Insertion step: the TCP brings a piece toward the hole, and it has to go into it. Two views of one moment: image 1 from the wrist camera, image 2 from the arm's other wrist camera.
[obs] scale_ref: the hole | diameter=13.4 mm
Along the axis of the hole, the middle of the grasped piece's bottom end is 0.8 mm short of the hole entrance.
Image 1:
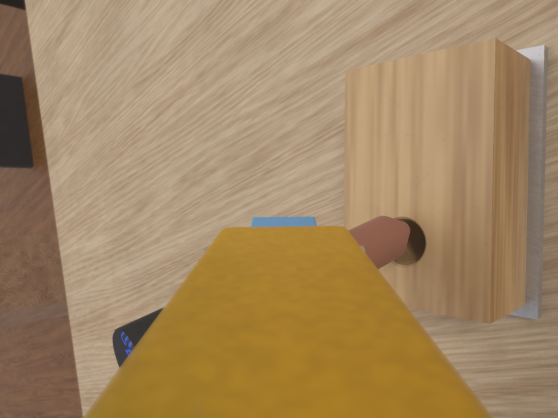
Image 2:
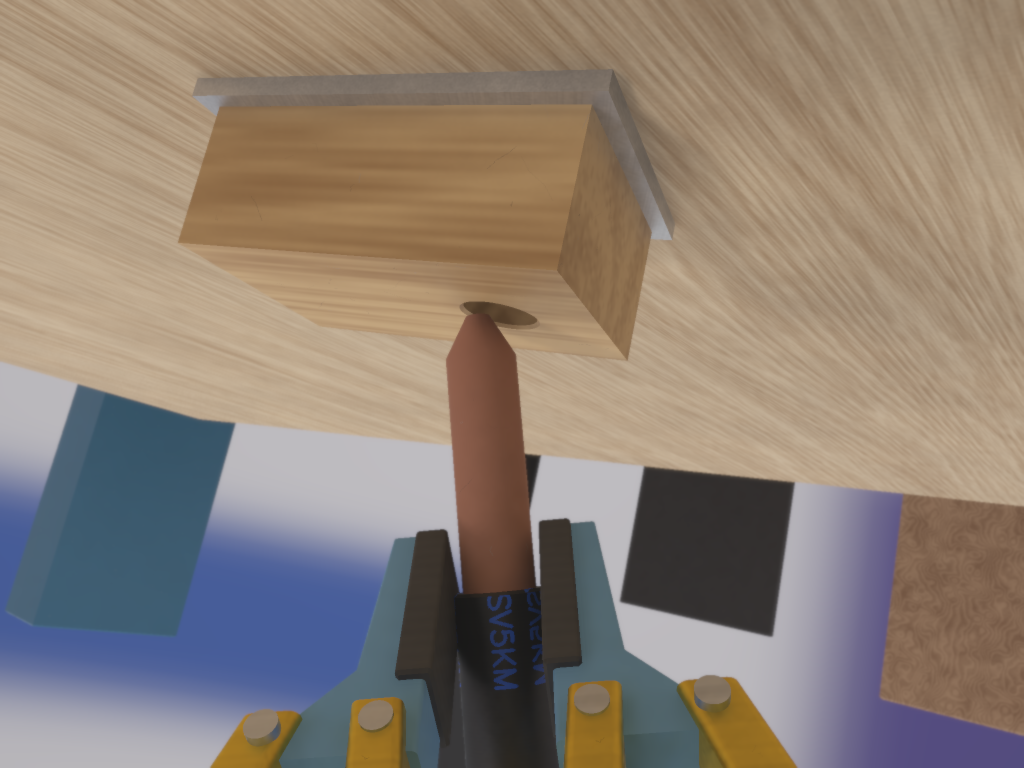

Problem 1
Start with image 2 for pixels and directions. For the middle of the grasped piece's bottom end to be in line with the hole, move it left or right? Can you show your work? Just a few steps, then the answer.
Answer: Tip at (477, 316), hole at (499, 315)
Gap along the axis ≈ 0.8 mm
Pushed straight in, it lands at (478, 312)
Its miss has a component of 21.2 px left
Scale that way ≈ 5.65 px/mm
Offset = 21.2 / 5.65 = 3.8 mm
Answer: right

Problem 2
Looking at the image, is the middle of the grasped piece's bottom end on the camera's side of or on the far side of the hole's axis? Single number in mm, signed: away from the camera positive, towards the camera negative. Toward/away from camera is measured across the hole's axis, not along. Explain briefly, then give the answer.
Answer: Image 2: tip at (477, 316), hole at (499, 315)
Image 1: tip at (403, 228), hole at (402, 242)
Let g be the gap along the axis, d the offset away from image 2's camera, and s the offset to the right in image 2
s ≈ -3.8 mm
In image 2 it looks 1.0 mm out along the axis: 0.96 g + 0.27 d = 1.0
In image 1 it looks -3.6 mm across the axis (down is positive): -0.61 d + 0.79 s = -3.6
Solving: g = 0.8 mm, d = 1.0 mm
Answer: 1.0

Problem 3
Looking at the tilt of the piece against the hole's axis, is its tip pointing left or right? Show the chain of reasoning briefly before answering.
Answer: Tip at (477, 316)
50 mm back along its center line: (500, 606)
If it were straight, that would be at (412, 601)
The difference has a component of 87.1 px right
At about 6.01 px/mm, that's 87.1 / 6.01 = 14.5 mm
Its back end leans asin(14.5 / 50) = 17° that way, so its tip points left
Answer: left
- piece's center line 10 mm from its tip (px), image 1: (381, 240)
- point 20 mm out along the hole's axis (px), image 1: (362, 248)
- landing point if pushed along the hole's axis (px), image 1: (405, 228)

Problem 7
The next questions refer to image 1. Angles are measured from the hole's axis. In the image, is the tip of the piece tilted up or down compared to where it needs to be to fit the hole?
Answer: up

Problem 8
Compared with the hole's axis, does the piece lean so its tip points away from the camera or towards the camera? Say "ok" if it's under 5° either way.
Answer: towards

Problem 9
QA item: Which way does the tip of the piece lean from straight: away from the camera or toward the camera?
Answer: The tip leans 10° toward the camera.
